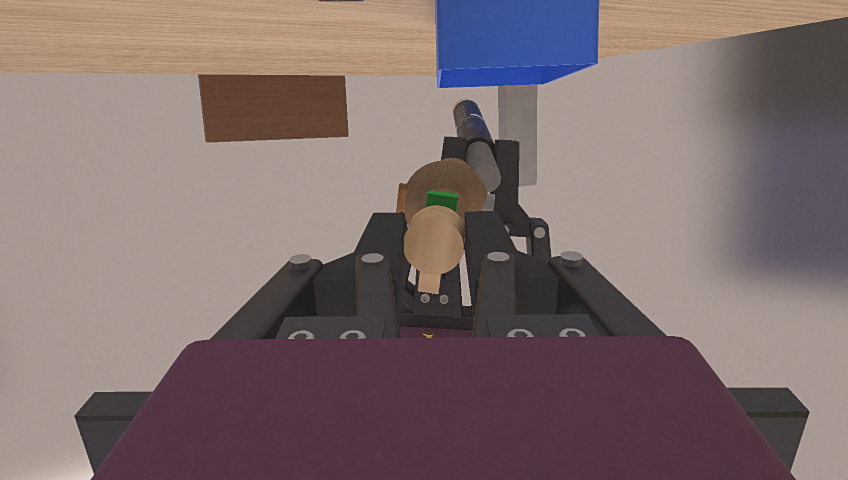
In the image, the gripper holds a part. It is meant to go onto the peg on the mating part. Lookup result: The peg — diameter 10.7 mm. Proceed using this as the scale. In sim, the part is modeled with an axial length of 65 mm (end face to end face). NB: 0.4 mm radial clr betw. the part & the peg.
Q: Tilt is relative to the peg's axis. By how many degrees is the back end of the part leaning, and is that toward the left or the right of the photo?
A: 5°, toward the left.
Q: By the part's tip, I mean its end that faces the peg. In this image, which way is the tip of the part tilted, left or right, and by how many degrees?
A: Right, 5 degrees
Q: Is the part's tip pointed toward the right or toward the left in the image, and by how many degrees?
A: Toward the right, 5°
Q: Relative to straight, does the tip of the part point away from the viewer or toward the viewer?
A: away
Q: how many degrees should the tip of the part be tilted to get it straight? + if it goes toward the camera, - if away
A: +3°
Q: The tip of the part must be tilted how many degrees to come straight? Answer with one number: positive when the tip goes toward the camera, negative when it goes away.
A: +3°
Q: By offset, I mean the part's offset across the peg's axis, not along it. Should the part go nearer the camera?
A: No
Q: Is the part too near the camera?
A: Yes
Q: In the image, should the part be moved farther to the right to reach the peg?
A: Yes
